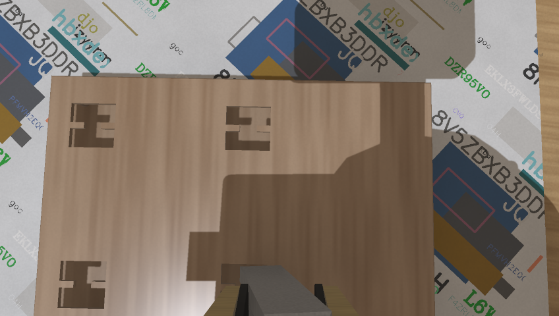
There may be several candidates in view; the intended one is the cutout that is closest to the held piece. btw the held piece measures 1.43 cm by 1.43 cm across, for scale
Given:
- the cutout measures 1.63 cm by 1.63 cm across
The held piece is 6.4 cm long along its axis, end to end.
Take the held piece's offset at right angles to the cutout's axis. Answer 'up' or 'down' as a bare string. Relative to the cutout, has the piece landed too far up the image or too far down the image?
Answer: up
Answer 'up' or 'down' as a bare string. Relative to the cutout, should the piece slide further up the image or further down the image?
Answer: down
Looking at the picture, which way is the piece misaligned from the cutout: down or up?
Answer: Up
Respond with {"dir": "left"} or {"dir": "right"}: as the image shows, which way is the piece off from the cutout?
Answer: {"dir": "right"}
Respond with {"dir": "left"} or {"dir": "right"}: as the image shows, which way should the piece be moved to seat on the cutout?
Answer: {"dir": "left"}
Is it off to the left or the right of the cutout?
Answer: right
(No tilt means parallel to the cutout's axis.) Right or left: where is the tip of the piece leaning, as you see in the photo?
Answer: left
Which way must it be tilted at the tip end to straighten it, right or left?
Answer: right
